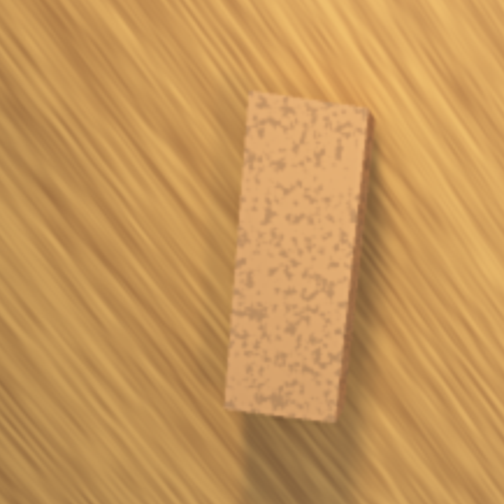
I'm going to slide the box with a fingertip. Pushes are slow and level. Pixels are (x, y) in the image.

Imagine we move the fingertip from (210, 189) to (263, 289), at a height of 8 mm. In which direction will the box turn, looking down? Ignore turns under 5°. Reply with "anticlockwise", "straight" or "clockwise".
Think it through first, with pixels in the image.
In the image, it goes mostly down.
The center of mass is at (300, 262).
The push's line passes left of the center of mass.
Pushing down, left of the center of mass, turns it counterclockwise.
Answer: anticlockwise
